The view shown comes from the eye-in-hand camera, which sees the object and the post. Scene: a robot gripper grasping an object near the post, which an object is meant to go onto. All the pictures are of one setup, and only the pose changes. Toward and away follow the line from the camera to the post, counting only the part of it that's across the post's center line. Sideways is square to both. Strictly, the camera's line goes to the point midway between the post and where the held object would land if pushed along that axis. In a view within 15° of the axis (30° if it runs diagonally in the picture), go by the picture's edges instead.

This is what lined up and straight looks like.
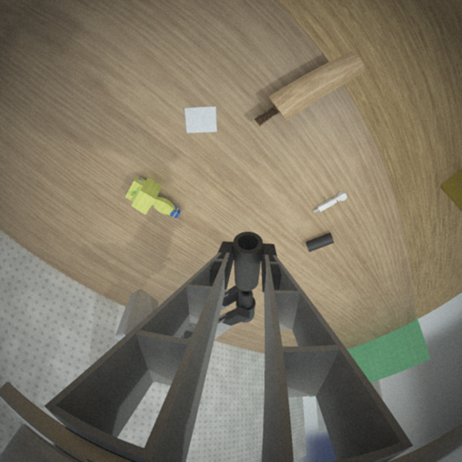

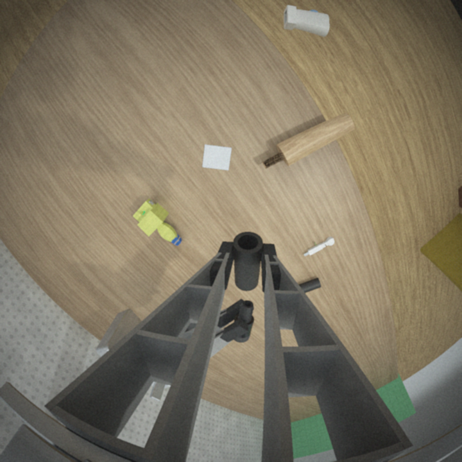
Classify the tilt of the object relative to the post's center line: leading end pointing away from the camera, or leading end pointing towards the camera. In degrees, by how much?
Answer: 19° away
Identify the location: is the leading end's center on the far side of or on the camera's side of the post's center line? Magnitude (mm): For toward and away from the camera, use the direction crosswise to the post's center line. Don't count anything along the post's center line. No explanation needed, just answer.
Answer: 4.2 mm to the camera's side
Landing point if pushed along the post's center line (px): (241, 306)

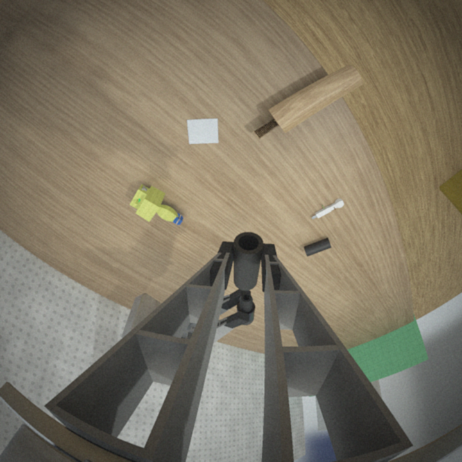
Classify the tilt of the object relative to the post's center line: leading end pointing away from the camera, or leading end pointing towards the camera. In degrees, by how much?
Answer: 1° away
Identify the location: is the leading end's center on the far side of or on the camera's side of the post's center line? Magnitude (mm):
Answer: 1.8 mm to the camera's side
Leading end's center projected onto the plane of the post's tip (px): (244, 299)

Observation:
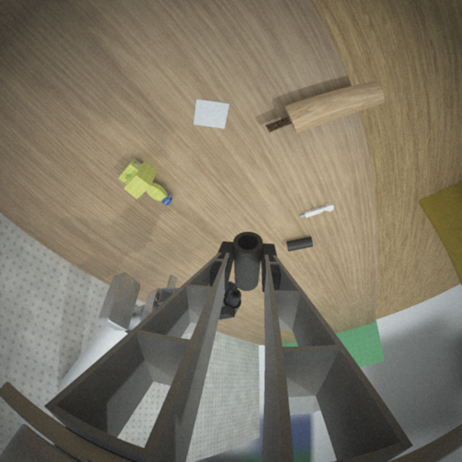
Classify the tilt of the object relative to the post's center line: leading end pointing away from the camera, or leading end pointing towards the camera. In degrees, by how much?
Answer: 1° towards
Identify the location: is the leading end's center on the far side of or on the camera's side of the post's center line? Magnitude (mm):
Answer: 1.6 mm to the camera's side
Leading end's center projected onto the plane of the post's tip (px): (238, 296)

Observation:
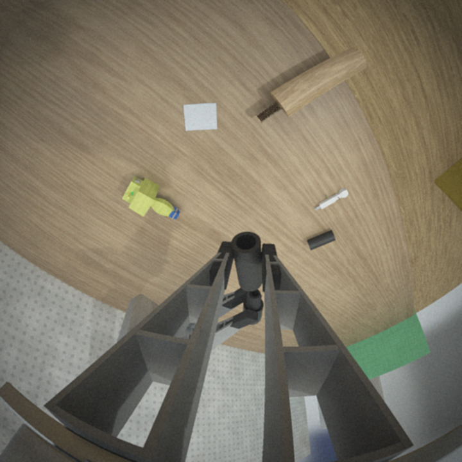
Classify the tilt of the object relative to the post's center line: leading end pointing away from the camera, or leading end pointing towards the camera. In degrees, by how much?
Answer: 0°
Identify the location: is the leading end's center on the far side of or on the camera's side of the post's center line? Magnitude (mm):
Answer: 3.3 mm to the far side
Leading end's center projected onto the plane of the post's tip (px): (249, 289)

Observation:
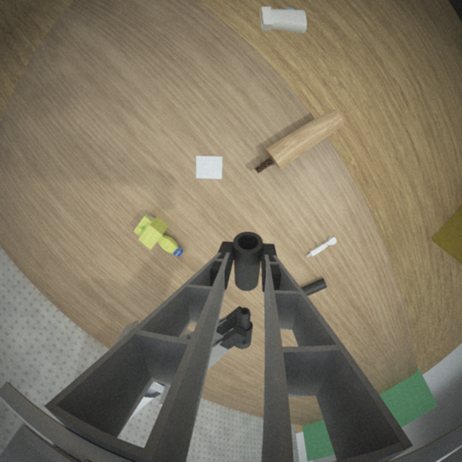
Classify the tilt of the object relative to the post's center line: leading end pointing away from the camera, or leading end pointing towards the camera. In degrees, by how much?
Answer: 19° away
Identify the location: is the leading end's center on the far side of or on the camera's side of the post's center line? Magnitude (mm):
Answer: 1.5 mm to the camera's side
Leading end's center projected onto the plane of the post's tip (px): (244, 312)

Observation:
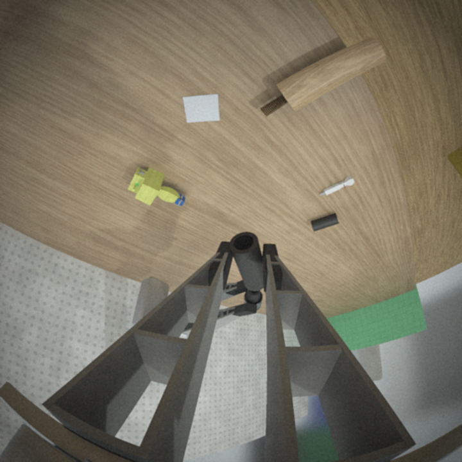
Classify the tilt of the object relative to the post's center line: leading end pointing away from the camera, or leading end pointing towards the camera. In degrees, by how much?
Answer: 11° towards
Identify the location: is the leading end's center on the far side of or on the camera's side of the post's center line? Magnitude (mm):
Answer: 1.6 mm to the camera's side
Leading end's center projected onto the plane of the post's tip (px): (254, 292)

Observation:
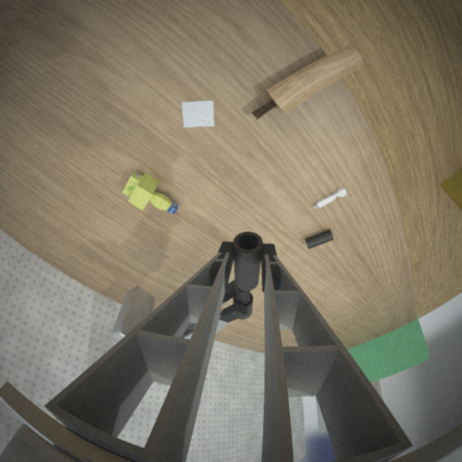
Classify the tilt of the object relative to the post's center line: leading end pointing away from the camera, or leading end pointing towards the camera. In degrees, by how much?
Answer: 0°
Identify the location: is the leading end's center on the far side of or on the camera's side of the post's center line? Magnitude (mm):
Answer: 0.5 mm to the camera's side
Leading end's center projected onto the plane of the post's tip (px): (246, 287)
